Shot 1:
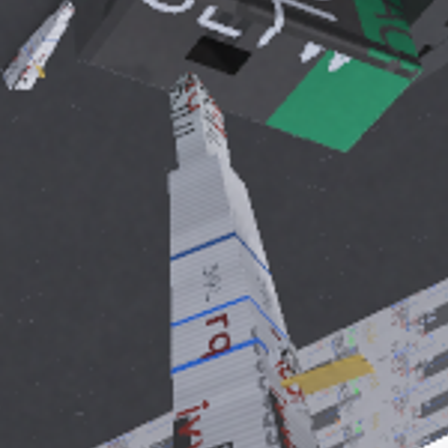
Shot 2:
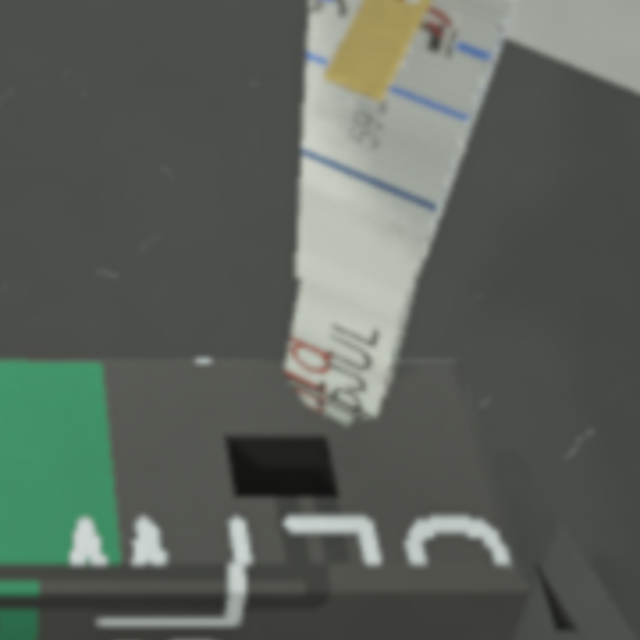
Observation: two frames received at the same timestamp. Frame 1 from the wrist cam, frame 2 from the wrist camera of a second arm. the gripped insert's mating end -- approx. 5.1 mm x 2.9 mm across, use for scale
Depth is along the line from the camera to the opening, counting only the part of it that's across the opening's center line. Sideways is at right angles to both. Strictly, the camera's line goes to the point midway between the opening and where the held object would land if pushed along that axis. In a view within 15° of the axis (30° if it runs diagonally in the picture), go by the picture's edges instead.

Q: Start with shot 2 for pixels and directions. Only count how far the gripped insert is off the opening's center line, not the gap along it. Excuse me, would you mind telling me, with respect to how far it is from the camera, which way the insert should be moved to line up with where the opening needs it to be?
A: Nearer the camera
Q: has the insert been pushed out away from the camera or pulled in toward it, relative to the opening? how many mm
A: pushed out away from the camera, 2.2 mm
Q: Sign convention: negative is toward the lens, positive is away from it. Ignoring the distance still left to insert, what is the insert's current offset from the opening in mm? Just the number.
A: 2.2
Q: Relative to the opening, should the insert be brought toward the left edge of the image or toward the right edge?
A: It should be brought toward the left edge.
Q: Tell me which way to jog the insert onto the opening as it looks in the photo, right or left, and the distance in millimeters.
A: Left, 2.1 millimeters
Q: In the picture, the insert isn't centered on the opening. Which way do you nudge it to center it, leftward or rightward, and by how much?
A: Leftward, 2.1 mm
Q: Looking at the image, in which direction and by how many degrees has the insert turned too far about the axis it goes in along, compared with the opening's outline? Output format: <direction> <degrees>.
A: clockwise 31
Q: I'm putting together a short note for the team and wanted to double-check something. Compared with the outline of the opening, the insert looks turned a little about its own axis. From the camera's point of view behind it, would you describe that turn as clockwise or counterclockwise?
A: Clockwise
